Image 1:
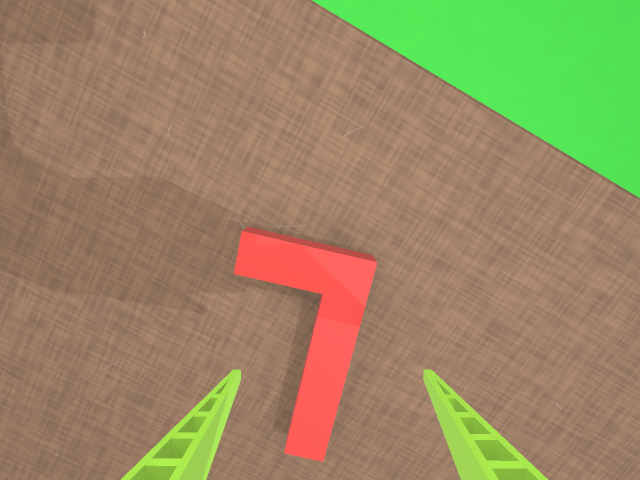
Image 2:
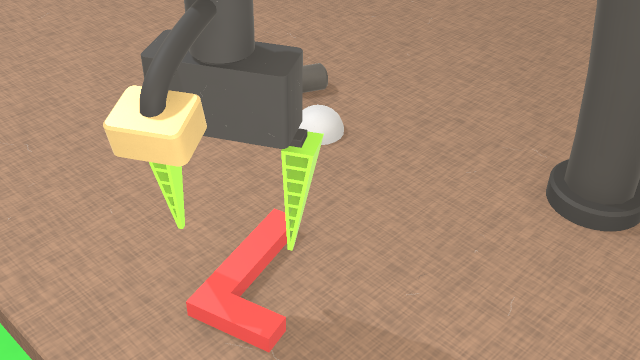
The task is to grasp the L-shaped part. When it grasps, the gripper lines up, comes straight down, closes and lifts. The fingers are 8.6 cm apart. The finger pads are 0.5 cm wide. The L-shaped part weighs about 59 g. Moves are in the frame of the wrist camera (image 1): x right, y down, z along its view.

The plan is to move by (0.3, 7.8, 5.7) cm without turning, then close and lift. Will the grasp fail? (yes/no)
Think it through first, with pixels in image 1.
Open fingertips: (265, 461) and (401, 462)
Their height above the table: 0.7 cm
Way in: clear.
Between the pads: nothing. They close 0.6 cm to the side of it.
Answer: yes
